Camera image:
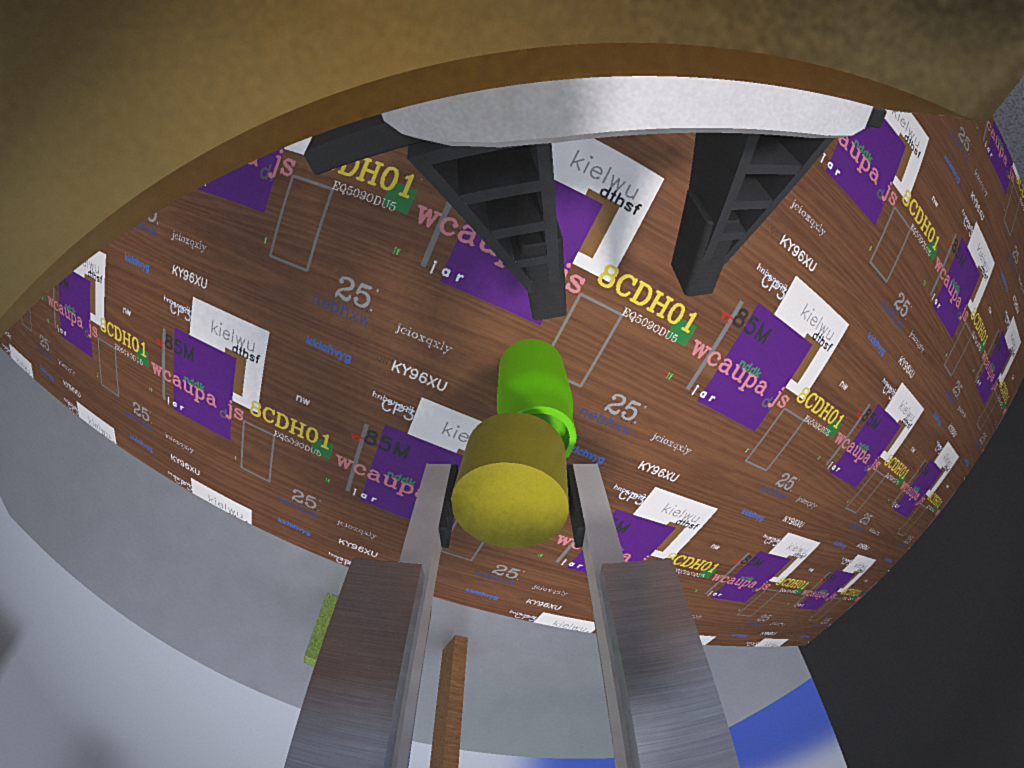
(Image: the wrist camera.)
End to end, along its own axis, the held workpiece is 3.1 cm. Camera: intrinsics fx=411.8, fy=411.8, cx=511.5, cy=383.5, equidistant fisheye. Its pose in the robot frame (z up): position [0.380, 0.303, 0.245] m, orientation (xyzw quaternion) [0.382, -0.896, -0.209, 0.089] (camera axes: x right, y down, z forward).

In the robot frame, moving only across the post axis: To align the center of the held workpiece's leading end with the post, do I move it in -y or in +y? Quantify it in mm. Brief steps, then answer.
Move right ≈ 9.4 mm, along [-0.64, -0.77, 0.00]
Move away from the camera ≈ 2.1 mm, along [-0.77, 0.64, 0.00]
y: 9.4 × -0.77 + 2.1 × 0.64 = -5.9 mm
Final answer: -y, 5.9 mm
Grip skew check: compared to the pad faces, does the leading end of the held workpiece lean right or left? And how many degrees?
Right, 4°
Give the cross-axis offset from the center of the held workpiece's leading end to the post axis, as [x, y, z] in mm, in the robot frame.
[-7.7, -5.9, 0.0]
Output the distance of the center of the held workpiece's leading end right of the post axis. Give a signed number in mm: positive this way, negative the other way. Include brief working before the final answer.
Leading end at [515, 455], post at [538, 440]
Gap along the axis ≈ 12.2 mm
Pushed straight on, it lands at [515, 437]
Its miss has a component of 22.9 px left
Scale that way ≈ 2.43 px/mm
Offset = 22.9 / 2.43 = 9.4 mm
Final answer: -9.4
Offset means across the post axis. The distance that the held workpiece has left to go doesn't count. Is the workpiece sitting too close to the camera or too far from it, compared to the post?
Too close
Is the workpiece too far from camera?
No
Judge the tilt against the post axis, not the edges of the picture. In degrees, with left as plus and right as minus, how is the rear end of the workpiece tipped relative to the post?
+4°
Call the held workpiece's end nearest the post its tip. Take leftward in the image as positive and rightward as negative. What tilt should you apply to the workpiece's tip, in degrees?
4°
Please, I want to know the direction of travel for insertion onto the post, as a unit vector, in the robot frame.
[0.00, 0.00, -1.00]
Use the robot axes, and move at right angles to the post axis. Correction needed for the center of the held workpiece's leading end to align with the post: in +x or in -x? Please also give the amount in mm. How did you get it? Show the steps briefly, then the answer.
Move right ≈ 9.4 mm, along [-0.64, -0.77, 0.00]
Move away from the camera ≈ 2.1 mm, along [-0.77, 0.64, 0.00]
x: 9.4 × -0.64 + 2.1 × -0.77 = -7.6 mm
Final answer: -x, 7.6 mm
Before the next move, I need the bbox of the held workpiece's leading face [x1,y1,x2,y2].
[466, 412, 565, 492]
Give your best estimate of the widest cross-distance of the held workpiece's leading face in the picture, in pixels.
99 px
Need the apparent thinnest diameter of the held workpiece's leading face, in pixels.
80 px
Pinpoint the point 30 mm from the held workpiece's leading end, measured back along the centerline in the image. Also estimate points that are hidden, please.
[509, 508]
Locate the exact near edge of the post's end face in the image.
[537, 408]
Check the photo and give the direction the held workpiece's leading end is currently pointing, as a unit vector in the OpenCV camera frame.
[0.07, -0.44, 0.90]
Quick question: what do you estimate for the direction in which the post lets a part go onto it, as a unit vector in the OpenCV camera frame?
[0.00, -0.44, 0.90]
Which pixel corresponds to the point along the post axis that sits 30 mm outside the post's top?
[543, 487]
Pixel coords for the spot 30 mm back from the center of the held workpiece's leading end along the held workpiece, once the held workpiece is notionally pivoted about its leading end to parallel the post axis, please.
[516, 508]
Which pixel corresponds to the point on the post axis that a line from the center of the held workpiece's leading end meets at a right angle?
[540, 457]
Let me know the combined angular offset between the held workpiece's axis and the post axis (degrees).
4°
